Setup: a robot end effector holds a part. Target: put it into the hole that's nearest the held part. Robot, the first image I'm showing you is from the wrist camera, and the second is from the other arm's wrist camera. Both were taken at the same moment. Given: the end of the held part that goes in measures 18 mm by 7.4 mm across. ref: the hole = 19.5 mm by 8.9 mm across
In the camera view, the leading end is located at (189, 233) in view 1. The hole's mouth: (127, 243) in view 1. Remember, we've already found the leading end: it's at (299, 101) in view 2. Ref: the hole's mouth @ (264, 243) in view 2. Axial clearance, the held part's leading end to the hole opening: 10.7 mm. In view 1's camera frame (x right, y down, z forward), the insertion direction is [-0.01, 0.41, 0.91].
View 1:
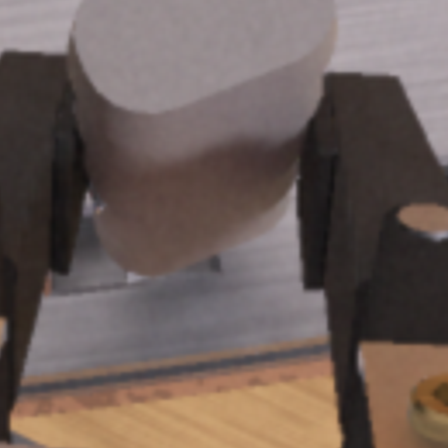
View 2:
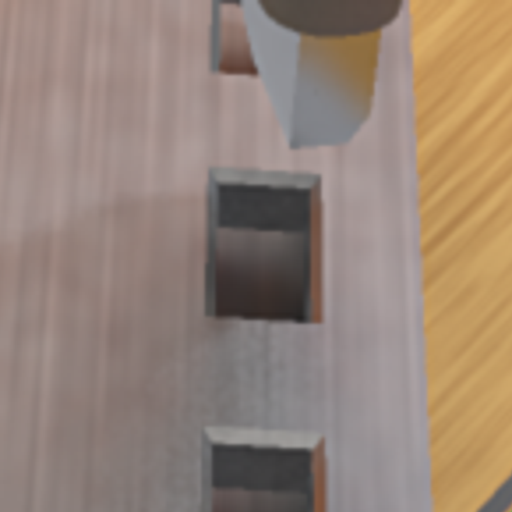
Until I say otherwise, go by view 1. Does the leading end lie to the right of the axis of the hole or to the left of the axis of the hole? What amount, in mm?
7.3 mm right
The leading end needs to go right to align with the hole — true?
no
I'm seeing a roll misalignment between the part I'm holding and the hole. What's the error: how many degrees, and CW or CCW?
15° CCW
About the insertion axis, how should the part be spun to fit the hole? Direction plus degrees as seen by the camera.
CW 15°
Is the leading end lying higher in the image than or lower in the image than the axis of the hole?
lower
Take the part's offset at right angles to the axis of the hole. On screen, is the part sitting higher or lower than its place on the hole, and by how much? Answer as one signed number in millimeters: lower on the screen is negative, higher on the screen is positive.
-1.4 mm
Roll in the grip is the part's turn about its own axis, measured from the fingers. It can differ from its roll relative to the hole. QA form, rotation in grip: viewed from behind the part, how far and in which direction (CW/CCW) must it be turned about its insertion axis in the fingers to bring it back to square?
27° CW
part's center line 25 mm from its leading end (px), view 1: (194, 172)
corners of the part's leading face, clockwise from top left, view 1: (127, 234), (233, 191), (252, 232), (145, 276)
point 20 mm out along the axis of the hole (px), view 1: (123, 200)
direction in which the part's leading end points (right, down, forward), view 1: [-0.01, 0.41, 0.91]
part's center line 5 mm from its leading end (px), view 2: (304, 55)
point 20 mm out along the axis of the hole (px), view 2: (282, 60)
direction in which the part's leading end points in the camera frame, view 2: [-0.09, 0.61, 0.78]
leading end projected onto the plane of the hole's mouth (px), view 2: (290, 196)
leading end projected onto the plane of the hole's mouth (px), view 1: (188, 254)
